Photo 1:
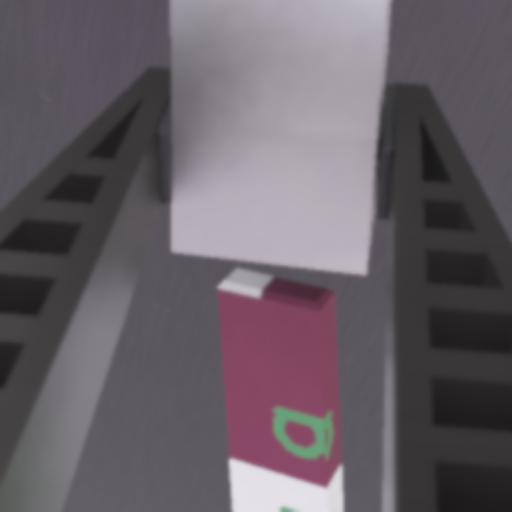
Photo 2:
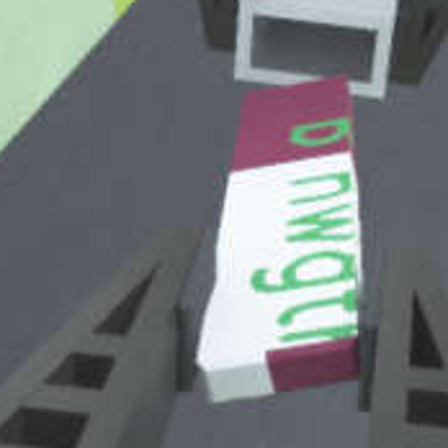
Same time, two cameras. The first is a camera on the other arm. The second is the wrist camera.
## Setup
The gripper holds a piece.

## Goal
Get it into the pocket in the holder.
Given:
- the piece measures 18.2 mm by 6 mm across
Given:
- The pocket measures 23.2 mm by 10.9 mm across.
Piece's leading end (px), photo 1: (275, 284)
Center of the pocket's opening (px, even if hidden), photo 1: (277, 232)
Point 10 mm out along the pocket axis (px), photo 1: (275, 288)
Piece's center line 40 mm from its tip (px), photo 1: (286, 490)
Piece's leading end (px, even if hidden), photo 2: (299, 97)
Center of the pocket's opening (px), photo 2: (312, 49)
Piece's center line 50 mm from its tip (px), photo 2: (290, 230)
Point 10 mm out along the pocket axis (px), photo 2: (306, 70)
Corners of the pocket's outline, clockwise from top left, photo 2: (253, 13), (378, 30), (371, 83), (248, 67)
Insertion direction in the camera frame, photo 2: [0.11, -0.47, 0.88]
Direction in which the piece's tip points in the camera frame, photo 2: [0.01, -0.43, 0.90]
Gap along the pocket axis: 12 mm
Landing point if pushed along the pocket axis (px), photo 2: (307, 69)
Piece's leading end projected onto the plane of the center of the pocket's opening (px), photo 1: (278, 217)
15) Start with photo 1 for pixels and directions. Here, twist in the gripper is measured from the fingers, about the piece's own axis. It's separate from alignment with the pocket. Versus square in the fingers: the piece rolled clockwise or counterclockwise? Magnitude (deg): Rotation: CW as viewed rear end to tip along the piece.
Counterclockwise, 14.4 deg
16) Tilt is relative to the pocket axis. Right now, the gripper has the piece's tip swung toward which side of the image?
Left
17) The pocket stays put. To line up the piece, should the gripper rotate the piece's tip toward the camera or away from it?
Rotate the tip 4.0° toward the camera.
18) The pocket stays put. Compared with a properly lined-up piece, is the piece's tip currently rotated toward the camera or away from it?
The tip is rotated 4.0° away from the camera.
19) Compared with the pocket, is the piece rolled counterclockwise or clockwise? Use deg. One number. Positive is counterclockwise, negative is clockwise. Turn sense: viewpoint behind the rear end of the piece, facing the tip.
17.0
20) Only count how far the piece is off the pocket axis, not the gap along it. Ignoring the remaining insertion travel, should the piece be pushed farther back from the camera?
No.
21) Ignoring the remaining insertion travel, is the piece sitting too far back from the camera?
Yes.
